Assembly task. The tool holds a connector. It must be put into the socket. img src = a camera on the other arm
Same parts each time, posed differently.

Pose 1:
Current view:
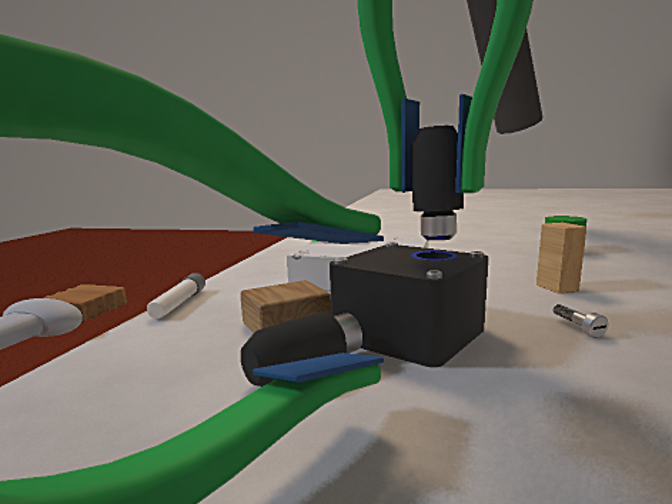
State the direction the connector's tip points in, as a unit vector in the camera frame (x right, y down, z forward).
[0.06, 0.97, 0.22]

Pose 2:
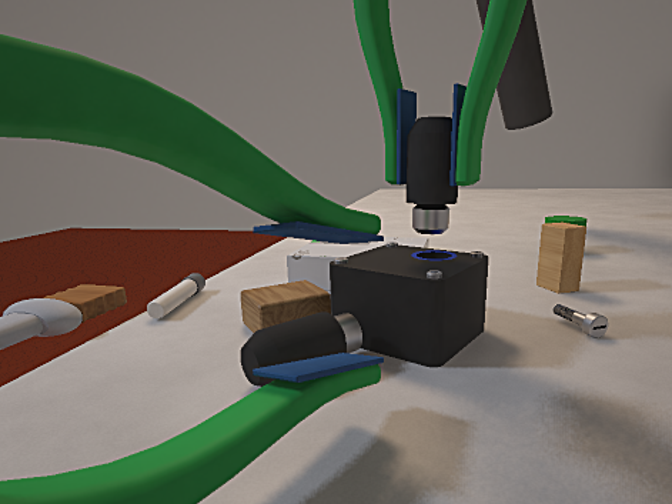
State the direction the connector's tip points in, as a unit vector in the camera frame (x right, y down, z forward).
[0.00, 0.97, 0.24]

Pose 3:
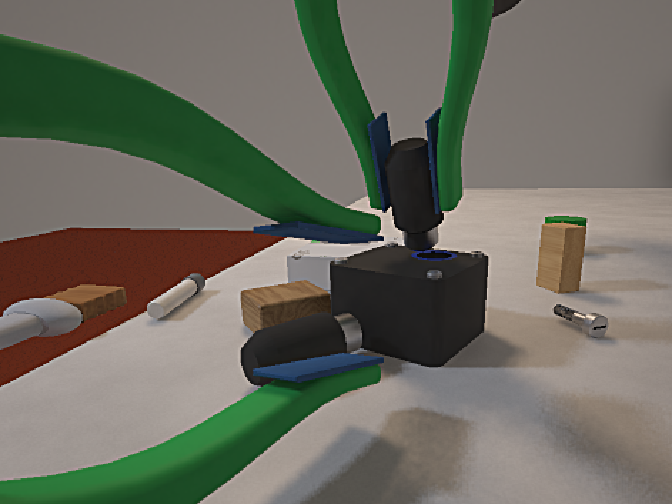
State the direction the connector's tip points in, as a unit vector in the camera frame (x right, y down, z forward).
[0.19, 0.81, 0.56]

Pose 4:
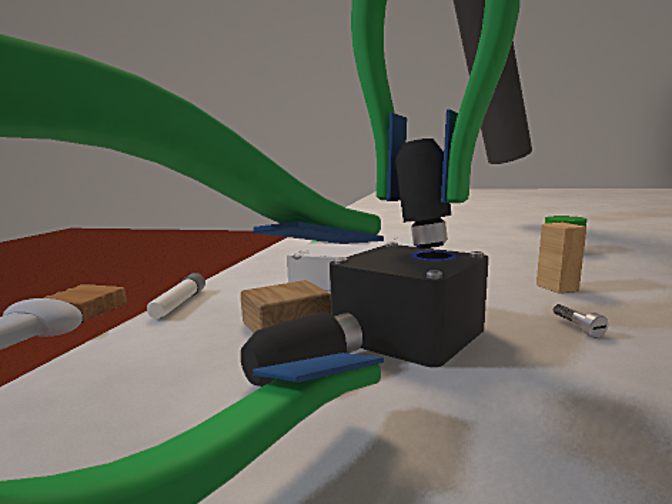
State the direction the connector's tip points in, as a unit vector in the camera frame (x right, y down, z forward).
[0.15, 0.98, 0.14]

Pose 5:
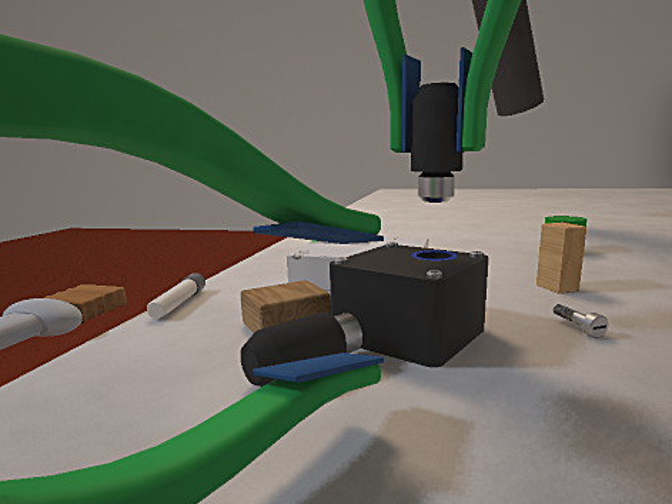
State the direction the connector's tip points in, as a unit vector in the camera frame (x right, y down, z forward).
[0.02, 0.96, 0.28]

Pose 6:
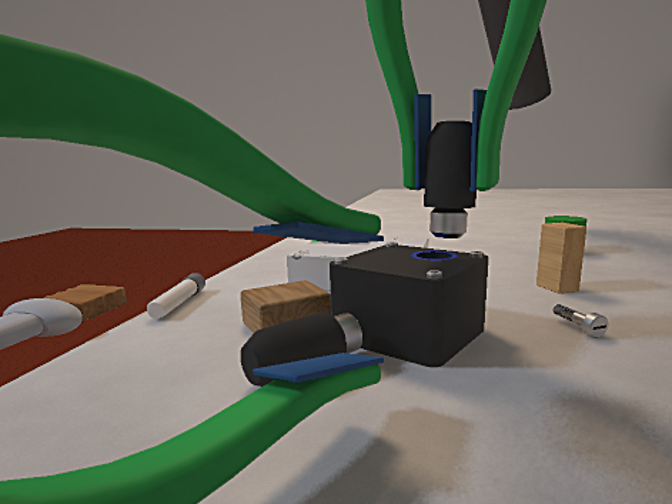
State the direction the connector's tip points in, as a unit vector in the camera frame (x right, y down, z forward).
[-0.01, 0.97, 0.23]
